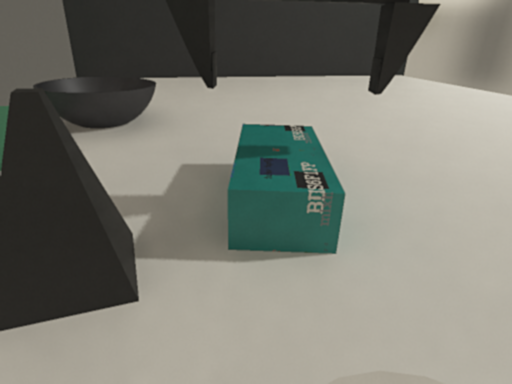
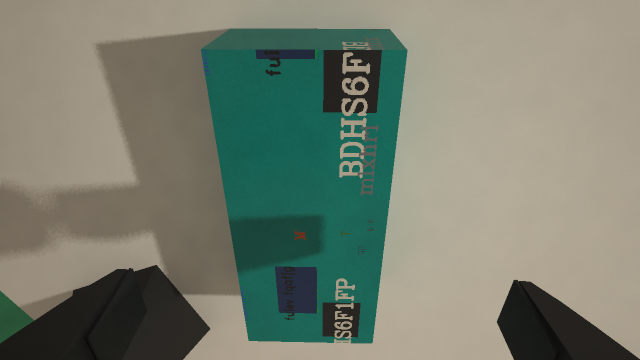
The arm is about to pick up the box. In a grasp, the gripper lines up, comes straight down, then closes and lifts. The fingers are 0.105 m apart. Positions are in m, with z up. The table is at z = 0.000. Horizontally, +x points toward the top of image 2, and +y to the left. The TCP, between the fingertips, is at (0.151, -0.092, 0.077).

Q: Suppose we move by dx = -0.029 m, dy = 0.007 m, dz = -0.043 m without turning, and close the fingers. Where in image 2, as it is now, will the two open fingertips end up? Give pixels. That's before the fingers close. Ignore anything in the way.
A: (187, 259) and (430, 266)

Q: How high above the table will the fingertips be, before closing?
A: 0.034 m

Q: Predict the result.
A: It's held firmly, and lifts cleanly.

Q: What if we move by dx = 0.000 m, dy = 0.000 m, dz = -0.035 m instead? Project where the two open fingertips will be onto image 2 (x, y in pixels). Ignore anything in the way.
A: (183, 216) and (465, 224)

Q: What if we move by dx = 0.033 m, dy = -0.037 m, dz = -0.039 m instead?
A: (278, 131) and (596, 139)

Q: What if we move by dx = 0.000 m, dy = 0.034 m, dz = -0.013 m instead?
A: (54, 256) and (380, 266)
